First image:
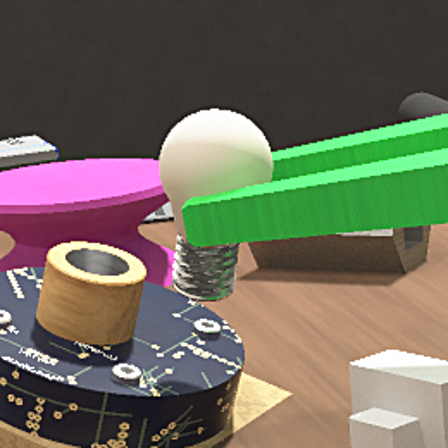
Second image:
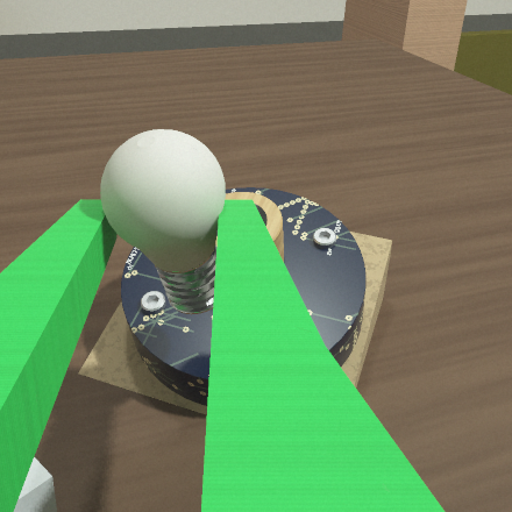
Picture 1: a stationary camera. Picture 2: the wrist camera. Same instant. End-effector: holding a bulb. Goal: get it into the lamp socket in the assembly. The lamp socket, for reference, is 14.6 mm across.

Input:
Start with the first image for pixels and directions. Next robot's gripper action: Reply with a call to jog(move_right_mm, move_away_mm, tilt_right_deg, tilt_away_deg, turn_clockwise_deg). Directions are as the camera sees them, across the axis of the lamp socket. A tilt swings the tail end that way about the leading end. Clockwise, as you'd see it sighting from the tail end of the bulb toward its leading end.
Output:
jog(-23.7, 11.0, 6, 6, 0)

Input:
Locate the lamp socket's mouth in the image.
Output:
(97, 262)

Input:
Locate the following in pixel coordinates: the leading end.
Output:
(202, 287)

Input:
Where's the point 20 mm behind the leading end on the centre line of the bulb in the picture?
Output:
(211, 205)

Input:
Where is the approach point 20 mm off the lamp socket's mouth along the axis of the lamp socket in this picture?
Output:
(114, 179)

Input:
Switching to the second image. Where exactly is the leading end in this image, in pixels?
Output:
(198, 291)

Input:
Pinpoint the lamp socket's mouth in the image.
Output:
(238, 221)

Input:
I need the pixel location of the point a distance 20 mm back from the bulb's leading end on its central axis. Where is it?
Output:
(175, 226)

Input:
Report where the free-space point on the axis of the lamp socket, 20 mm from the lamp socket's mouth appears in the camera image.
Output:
(231, 161)

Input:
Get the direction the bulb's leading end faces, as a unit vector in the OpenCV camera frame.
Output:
[0.20, 0.76, 0.62]

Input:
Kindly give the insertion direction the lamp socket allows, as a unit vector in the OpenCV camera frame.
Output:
[0.09, 0.71, 0.70]

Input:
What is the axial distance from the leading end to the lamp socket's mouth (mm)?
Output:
3.8 mm

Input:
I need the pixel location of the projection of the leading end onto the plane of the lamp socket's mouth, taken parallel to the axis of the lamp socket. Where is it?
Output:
(200, 301)

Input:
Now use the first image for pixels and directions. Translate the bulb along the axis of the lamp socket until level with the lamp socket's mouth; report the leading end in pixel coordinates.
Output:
(199, 302)

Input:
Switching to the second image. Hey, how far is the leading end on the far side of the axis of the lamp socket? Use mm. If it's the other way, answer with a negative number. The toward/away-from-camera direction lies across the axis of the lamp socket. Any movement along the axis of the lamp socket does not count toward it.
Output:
-23.3

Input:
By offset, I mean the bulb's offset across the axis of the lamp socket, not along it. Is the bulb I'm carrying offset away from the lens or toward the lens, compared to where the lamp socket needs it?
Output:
It's offset toward the lens.
